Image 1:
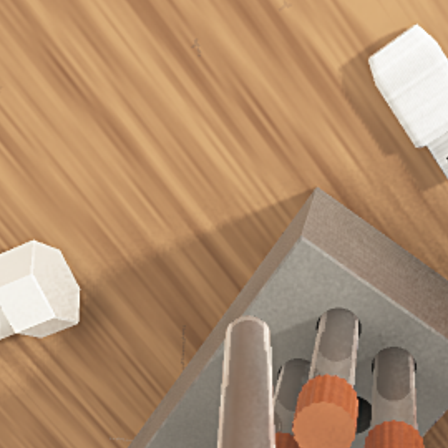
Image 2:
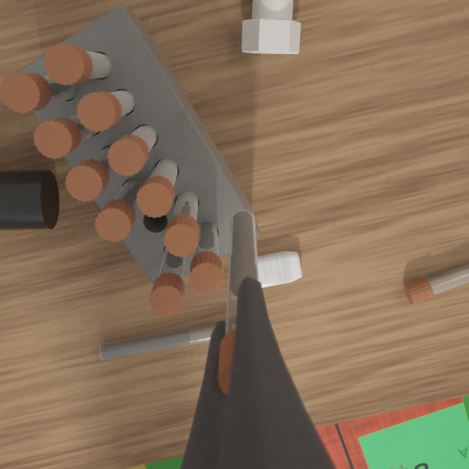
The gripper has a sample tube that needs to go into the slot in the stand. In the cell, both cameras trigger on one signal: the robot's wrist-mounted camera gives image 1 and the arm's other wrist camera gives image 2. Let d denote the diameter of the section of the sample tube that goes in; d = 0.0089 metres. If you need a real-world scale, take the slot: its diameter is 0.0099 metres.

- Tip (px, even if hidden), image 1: (247, 334)
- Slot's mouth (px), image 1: (352, 415)
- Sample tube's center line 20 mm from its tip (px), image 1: (247, 377)
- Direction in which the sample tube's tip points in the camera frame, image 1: [0.01, -0.43, 0.91]
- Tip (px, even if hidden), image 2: (242, 219)
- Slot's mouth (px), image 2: (155, 221)
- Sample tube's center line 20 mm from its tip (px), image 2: (243, 243)
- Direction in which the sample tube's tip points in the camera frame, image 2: [0.01, -0.43, 0.91]
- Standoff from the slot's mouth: 22.4 mm
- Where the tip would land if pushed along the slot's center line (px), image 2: (239, 203)
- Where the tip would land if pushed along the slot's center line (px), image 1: (262, 296)
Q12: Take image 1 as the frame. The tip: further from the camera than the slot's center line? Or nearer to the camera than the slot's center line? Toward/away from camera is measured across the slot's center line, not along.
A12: Nearer
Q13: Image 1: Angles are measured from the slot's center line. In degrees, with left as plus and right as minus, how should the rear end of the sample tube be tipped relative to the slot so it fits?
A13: +8°
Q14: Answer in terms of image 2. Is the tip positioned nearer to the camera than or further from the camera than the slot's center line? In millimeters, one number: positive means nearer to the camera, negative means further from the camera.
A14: 10.2
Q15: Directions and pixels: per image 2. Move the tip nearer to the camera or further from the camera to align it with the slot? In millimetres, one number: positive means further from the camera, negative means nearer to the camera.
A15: 10.2
